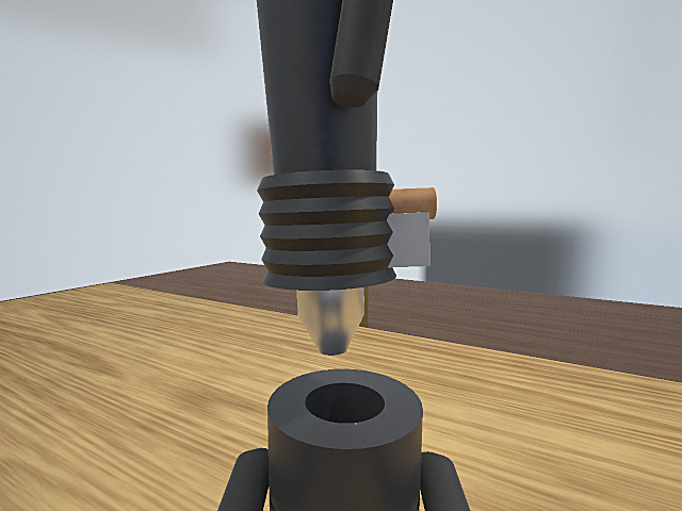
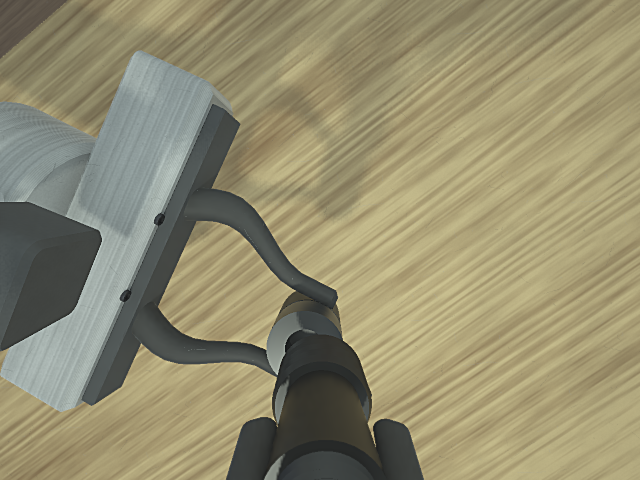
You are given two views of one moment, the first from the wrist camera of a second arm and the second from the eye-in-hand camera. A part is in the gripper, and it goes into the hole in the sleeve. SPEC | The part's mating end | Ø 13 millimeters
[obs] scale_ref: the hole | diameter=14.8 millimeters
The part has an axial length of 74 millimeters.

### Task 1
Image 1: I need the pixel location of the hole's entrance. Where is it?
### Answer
[344, 401]

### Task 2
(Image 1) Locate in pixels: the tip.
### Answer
[332, 350]

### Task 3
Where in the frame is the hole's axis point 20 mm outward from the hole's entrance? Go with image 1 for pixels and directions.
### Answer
[345, 296]

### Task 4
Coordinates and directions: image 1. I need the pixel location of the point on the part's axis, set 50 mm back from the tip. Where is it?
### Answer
[321, 84]

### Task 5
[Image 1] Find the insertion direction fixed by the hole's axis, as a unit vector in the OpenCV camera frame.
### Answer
[0.00, 0.99, 0.13]

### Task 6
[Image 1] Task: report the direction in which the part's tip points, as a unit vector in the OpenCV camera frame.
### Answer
[0.04, 0.99, 0.12]

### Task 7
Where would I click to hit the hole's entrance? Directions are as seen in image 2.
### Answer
[305, 349]

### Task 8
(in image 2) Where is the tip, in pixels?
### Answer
[320, 358]

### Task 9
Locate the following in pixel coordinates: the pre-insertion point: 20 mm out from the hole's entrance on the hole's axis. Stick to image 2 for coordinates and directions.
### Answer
[301, 373]

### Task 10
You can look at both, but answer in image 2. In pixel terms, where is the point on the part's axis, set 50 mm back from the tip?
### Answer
[323, 449]

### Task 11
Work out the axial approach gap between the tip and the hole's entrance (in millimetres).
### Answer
7.9 mm

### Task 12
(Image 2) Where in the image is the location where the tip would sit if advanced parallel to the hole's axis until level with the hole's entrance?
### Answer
[320, 349]

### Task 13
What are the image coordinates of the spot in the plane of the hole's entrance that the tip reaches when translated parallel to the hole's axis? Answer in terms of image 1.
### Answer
[332, 387]

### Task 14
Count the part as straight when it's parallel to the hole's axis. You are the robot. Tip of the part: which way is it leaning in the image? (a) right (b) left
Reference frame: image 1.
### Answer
a

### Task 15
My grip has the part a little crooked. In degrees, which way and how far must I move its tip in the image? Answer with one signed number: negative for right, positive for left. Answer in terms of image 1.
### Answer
3°

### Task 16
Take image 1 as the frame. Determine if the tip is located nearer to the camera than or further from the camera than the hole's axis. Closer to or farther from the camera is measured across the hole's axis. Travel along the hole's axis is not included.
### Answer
further

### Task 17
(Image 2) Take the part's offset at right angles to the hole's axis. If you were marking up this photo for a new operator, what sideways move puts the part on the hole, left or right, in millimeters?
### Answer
Left, 5.6 mm

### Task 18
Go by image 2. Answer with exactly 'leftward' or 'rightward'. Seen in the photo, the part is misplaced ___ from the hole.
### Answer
rightward

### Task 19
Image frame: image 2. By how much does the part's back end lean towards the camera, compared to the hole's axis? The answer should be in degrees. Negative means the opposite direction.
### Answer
2

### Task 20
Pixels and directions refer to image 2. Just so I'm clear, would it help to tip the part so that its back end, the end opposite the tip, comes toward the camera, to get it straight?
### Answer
No
